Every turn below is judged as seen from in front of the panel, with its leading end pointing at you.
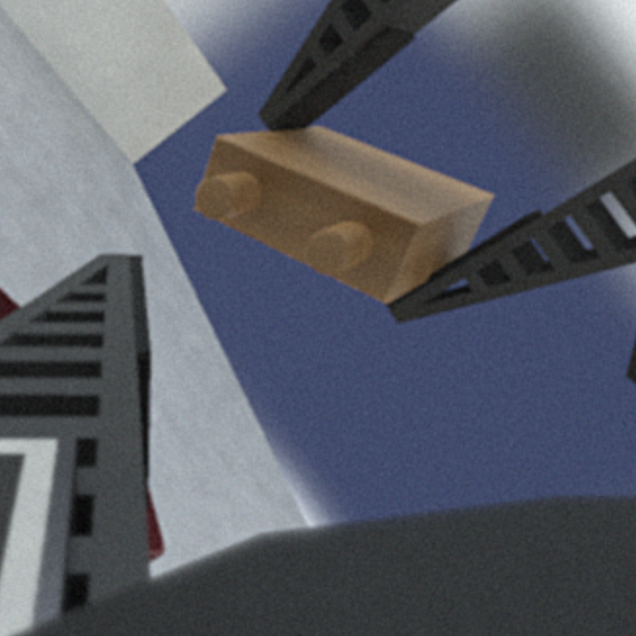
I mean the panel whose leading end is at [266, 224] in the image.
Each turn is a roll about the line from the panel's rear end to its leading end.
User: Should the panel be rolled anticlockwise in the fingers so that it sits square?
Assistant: No

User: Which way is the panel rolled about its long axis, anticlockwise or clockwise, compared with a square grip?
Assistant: Anticlockwise

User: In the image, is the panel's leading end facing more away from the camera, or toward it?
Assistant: Toward
